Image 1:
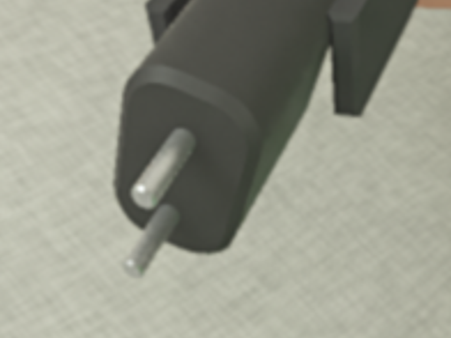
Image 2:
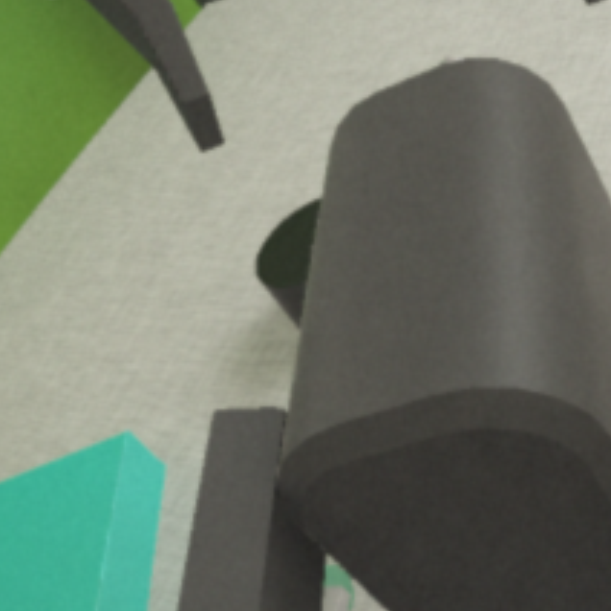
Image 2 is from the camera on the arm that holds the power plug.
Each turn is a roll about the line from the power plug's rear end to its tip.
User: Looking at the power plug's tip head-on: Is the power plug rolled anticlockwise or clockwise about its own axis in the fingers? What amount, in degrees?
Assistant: clockwise, 22 degrees
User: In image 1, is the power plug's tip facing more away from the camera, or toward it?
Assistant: toward
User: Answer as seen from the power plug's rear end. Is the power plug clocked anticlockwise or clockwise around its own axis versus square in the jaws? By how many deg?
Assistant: anticlockwise, 22 degrees
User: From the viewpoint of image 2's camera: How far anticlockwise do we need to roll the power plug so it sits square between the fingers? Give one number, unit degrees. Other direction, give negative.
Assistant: -22
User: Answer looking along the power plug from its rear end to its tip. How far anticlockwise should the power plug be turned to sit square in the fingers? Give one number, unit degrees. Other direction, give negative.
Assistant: -22
